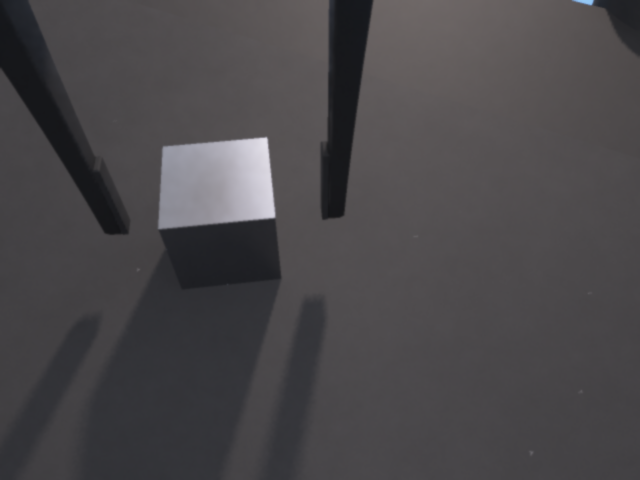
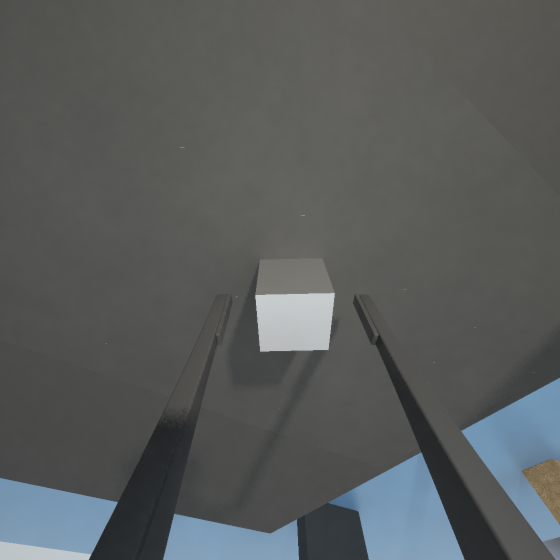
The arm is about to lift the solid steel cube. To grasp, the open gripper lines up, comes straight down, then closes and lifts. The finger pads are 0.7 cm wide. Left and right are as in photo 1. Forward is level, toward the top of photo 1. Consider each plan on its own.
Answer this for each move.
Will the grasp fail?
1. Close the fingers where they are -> No.
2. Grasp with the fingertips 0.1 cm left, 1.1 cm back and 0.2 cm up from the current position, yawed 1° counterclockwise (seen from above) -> No.
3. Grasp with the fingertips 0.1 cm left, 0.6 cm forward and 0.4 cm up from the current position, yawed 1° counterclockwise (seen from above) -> No.
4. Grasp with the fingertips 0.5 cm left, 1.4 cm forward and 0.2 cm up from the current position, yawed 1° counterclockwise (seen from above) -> No.
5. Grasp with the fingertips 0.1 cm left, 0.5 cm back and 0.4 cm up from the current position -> No.
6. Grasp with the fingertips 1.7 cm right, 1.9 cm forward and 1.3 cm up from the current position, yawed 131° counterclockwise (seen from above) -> Yes.
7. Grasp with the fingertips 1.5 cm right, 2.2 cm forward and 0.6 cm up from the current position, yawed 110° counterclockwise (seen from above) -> Yes.
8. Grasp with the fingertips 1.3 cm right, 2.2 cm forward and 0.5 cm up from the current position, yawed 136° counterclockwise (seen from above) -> Yes.
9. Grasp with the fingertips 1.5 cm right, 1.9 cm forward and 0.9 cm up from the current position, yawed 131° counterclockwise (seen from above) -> Yes.
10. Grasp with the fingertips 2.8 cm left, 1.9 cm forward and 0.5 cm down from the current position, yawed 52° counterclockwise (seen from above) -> Yes.
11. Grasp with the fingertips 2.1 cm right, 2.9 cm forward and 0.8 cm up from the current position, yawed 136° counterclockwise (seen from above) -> Yes.
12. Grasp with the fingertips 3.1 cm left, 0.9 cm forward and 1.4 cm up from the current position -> Yes.
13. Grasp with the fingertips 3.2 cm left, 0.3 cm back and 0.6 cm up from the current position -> Yes.
